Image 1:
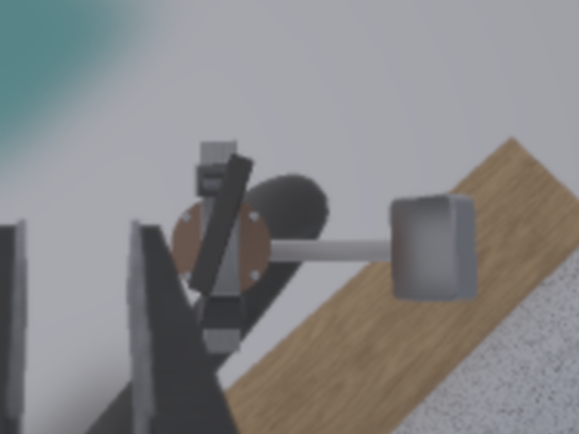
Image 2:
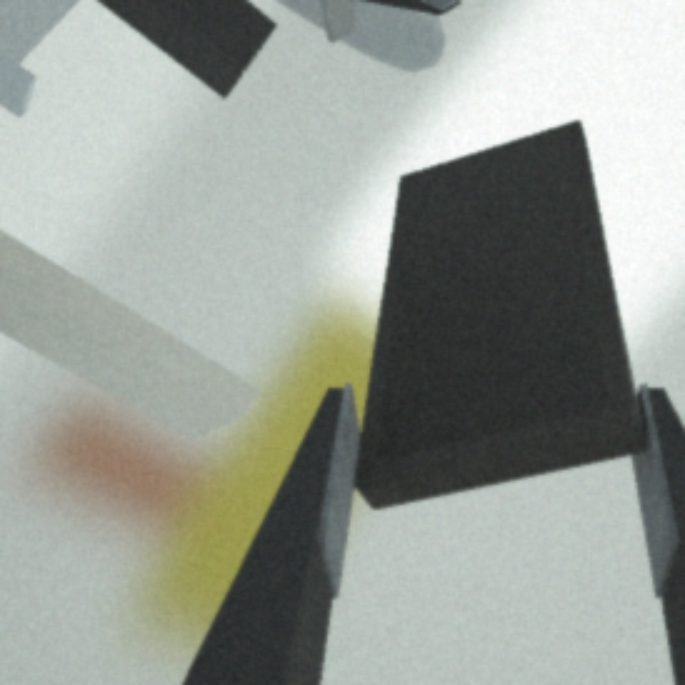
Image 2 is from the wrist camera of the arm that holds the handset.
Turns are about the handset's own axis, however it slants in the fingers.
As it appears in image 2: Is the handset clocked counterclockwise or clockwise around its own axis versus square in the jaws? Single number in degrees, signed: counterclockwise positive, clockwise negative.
+19
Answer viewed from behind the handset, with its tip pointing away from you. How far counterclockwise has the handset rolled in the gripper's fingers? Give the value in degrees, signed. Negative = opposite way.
+19
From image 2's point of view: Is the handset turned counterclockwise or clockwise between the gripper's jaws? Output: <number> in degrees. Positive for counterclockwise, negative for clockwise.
+19
